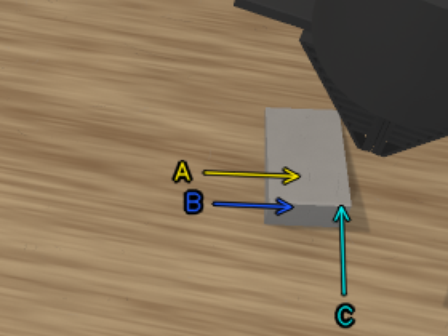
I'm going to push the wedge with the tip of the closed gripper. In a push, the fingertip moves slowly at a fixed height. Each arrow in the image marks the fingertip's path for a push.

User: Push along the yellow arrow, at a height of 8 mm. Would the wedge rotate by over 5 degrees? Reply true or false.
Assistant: false
